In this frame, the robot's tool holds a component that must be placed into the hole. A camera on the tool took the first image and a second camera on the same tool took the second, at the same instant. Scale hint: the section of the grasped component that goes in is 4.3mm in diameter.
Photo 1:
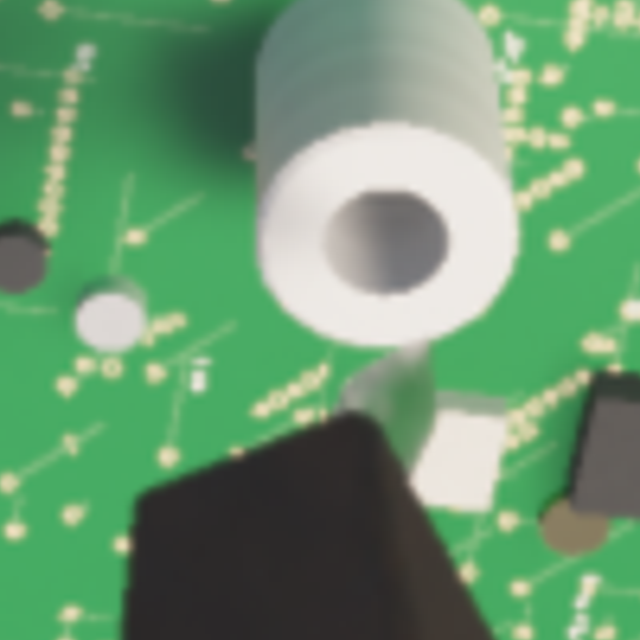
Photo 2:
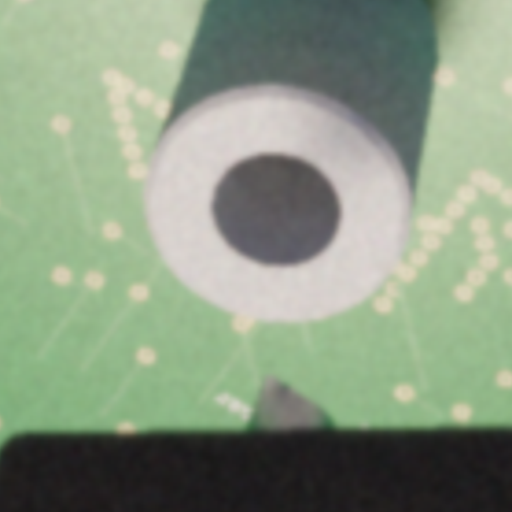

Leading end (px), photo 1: (424, 343)
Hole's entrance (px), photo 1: (386, 242)
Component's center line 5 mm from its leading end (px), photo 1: (397, 395)
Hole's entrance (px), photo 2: (276, 210)
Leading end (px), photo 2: (269, 380)
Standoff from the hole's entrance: 10.2 mm
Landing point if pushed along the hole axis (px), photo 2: (301, 247)
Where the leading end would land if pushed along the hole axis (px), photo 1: (413, 209)
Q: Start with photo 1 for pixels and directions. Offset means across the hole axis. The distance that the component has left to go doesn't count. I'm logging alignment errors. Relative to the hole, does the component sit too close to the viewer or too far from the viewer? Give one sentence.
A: It sits too close to the viewer.
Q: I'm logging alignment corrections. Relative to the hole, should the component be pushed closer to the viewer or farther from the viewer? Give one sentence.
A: It should be pushed farther from the viewer.
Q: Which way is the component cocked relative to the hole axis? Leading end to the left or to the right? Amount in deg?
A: 15.8 deg right
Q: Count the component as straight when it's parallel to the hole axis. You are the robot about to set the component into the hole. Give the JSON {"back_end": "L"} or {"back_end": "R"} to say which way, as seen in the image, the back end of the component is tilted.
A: {"back_end": "L"}
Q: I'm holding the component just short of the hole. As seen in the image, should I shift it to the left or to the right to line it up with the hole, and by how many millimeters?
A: To the left, 1.4 mm
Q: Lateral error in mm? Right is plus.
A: 1.4 mm
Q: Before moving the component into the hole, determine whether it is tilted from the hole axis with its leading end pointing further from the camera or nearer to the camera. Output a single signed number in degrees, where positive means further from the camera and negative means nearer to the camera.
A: 11.8
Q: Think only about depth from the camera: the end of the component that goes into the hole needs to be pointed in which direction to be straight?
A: Toward the camera
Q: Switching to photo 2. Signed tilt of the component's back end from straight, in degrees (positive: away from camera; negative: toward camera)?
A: -14.8°
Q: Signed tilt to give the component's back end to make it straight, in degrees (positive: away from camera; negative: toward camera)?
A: +14.8°
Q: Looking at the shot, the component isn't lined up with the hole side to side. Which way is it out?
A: Right
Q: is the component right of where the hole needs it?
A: yes
